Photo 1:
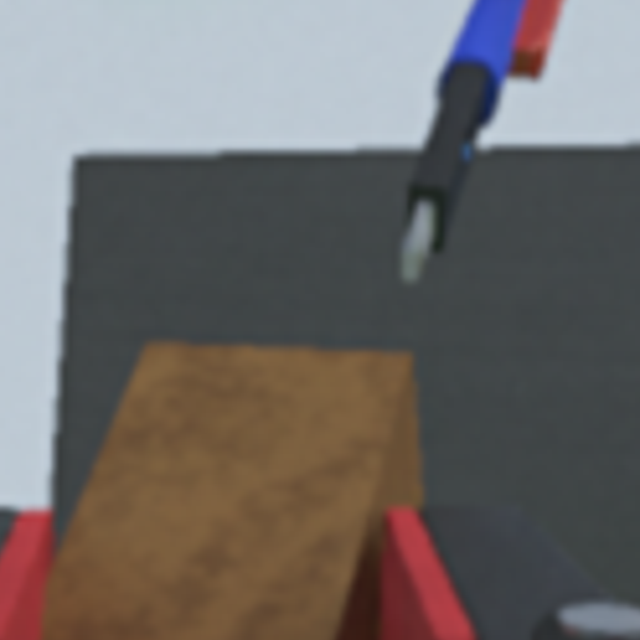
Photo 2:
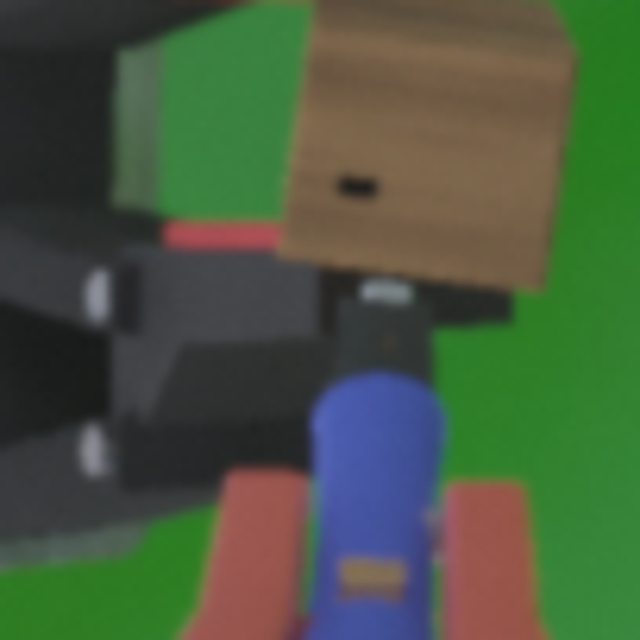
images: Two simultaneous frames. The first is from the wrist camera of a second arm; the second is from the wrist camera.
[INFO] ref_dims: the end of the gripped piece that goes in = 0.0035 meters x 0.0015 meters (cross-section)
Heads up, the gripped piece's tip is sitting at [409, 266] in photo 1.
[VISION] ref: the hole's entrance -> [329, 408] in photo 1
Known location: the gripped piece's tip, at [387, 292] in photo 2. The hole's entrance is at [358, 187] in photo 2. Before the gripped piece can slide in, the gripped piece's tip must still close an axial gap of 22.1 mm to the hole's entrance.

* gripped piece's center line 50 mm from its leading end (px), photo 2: [371, 591]
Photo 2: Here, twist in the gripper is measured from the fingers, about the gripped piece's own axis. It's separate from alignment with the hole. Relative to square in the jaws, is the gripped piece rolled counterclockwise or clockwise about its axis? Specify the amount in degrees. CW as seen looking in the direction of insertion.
Hard to tell from this view: somewhere between 18° clockwise and 17° counterclockwise. I'd look again from closer, or from another side.
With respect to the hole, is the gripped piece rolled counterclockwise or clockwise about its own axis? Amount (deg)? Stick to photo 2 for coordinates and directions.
Can't tell exactly from this view: probably between 6° clockwise and 29° counterclockwise. A closer look or another angle would help.
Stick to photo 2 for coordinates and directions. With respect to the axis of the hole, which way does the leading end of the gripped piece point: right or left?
right
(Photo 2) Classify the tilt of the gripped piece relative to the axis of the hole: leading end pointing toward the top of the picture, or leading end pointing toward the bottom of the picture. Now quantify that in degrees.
up, 2°
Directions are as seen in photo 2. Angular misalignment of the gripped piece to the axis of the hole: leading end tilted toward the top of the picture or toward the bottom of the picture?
up
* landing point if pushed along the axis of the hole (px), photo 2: [385, 218]
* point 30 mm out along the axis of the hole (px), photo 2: [357, 287]
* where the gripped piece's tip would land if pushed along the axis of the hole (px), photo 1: [361, 436]
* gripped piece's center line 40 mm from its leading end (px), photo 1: [493, 17]
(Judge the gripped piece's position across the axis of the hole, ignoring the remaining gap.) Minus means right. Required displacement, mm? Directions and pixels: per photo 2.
2.3 mm
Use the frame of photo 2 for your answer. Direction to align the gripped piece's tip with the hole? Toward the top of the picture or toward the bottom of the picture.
up
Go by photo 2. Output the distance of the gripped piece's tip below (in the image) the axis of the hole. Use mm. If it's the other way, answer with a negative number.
2.6
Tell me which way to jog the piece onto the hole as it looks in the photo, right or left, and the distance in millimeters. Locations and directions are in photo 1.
Left, 3.0 millimeters
